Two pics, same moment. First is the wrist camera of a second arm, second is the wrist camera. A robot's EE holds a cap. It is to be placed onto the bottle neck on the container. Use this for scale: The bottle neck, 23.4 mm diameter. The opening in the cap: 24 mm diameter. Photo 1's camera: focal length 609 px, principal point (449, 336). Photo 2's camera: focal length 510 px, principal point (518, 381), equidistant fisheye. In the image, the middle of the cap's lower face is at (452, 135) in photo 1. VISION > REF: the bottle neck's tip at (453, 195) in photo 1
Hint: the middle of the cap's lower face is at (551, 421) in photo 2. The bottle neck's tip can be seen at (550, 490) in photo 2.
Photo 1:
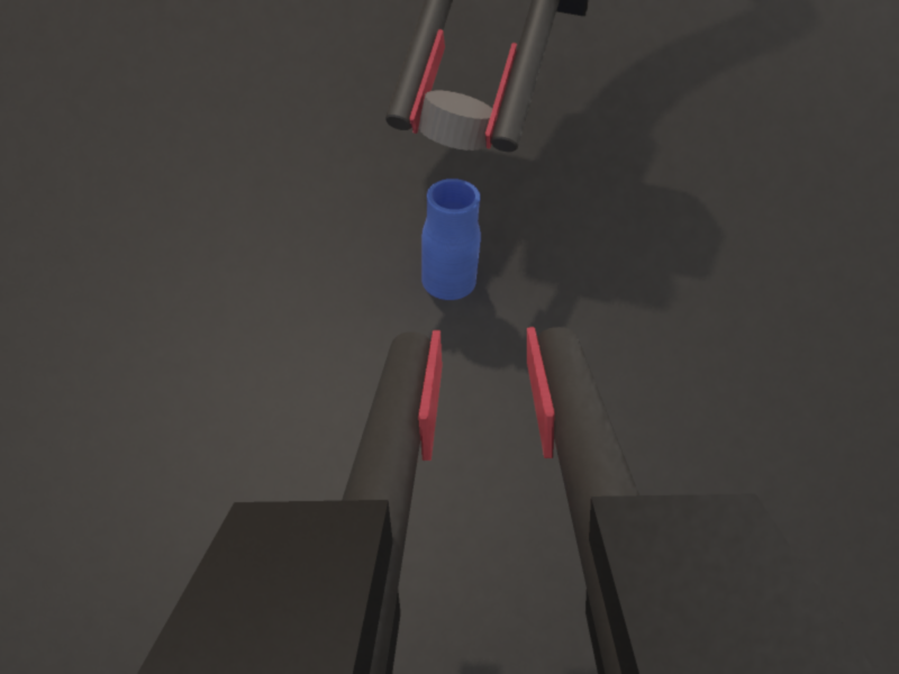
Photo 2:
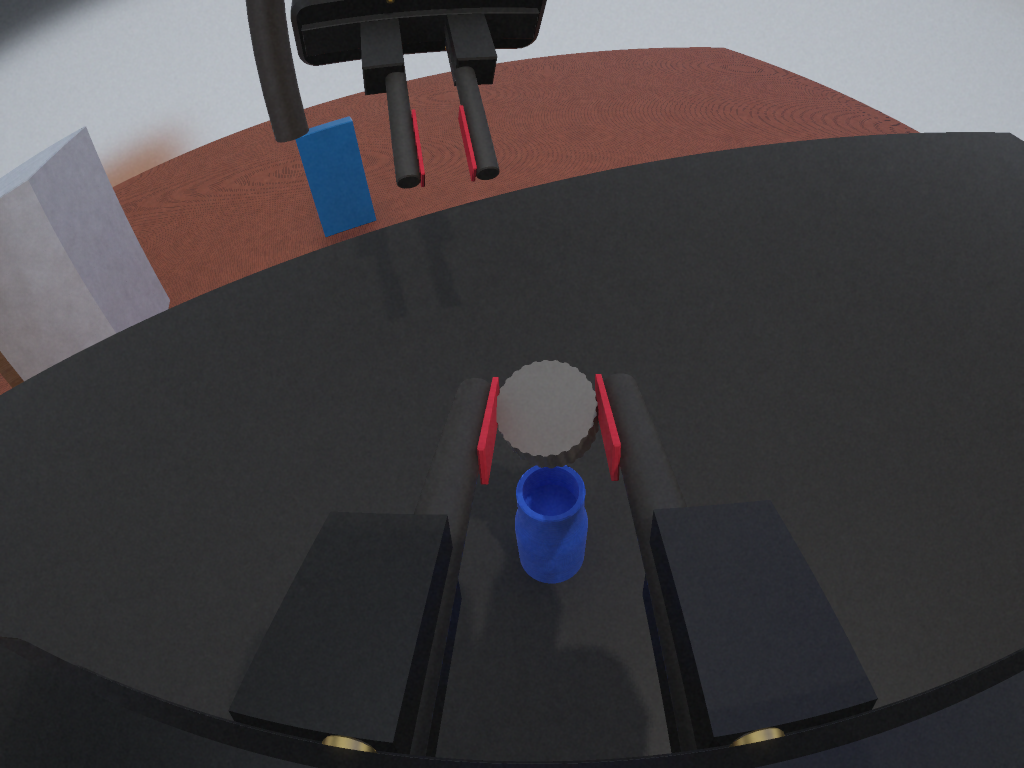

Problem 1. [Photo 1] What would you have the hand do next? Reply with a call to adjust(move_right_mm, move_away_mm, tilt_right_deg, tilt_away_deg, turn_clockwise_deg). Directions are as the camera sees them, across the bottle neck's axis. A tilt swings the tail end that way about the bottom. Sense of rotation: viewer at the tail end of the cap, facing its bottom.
adjust(1.6, 3.7, -11, -15, 0)
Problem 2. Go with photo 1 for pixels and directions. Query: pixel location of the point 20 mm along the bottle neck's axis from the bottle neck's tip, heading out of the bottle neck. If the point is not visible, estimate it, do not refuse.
(455, 156)
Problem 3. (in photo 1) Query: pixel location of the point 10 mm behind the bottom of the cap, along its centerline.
(459, 110)
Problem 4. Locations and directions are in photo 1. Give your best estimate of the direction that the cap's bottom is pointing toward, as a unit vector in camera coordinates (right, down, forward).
[-0.24, 0.77, 0.59]
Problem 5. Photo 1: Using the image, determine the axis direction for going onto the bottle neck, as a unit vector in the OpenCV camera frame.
[-0.04, 0.61, 0.79]
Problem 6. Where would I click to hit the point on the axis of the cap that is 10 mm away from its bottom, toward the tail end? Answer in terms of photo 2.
(546, 409)
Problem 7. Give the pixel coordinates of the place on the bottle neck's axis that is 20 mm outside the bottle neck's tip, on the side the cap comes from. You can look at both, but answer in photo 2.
(550, 458)
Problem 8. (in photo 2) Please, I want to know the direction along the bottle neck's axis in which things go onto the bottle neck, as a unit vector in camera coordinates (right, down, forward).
[0.06, 0.67, 0.74]
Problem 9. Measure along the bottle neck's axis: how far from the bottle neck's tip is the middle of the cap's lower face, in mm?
32.8 mm
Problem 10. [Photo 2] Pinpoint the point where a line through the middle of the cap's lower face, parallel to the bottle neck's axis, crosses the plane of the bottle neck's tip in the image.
(552, 480)
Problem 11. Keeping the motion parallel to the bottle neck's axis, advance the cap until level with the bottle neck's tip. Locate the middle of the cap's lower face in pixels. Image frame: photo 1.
(449, 200)
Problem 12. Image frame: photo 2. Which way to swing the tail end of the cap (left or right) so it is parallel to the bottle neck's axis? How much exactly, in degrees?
7° right
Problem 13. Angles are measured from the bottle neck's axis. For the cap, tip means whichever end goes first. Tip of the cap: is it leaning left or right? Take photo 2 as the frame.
Right.
